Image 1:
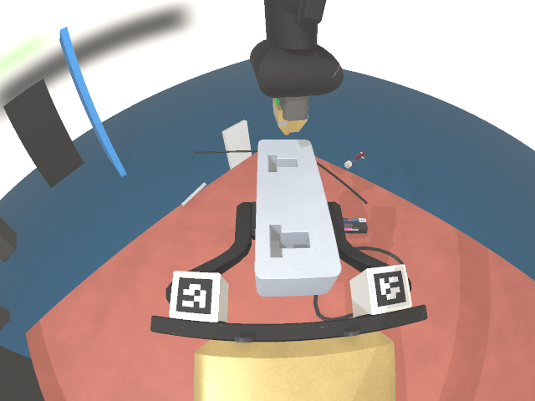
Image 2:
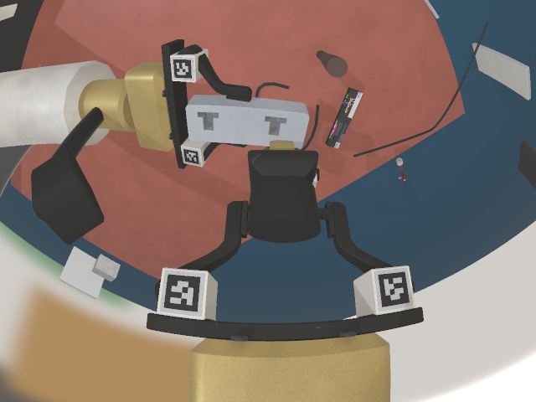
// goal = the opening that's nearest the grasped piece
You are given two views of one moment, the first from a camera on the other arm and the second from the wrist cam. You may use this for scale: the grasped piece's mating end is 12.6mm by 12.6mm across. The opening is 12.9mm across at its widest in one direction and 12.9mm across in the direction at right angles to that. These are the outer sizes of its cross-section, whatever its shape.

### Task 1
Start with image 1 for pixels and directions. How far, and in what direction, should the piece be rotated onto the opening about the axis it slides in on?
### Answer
7 degrees clockwise
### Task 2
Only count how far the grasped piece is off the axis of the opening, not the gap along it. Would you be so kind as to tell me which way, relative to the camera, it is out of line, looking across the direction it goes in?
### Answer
Away from the camera
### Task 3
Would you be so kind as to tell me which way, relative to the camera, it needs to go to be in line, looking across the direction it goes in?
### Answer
Toward the camera
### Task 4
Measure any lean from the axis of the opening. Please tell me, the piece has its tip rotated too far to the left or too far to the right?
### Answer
Too far to the right.
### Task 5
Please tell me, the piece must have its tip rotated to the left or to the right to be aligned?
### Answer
To the left.
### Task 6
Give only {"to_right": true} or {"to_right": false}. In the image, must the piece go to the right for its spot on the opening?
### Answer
{"to_right": false}
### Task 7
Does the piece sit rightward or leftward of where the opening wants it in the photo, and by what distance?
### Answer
Rightward, 3 mm
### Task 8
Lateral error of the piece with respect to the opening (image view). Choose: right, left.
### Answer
Right
